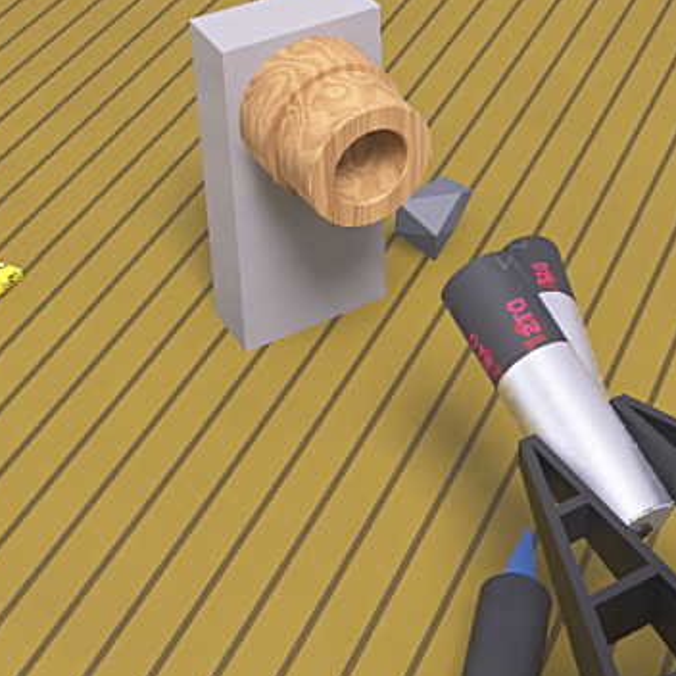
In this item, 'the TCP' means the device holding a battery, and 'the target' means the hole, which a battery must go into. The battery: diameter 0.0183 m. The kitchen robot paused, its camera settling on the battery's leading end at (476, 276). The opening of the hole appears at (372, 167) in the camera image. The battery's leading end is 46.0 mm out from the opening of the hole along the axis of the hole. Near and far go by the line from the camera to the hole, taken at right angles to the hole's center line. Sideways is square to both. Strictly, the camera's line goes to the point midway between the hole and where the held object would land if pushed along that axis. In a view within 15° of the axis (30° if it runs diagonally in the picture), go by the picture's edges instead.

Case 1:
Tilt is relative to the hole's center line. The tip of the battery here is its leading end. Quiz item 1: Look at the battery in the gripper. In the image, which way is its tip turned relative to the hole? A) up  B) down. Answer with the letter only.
A
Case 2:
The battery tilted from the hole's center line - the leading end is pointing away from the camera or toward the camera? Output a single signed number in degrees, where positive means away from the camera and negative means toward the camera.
-15.1
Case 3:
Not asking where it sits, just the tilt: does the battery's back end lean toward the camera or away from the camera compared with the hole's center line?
Away
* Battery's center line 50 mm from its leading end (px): (597, 468)
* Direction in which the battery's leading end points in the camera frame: [-0.50, -0.71, 0.49]
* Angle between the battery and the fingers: 17.2°
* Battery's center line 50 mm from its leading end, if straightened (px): (615, 414)
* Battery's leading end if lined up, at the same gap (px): (478, 272)
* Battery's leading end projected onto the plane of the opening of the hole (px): (371, 171)
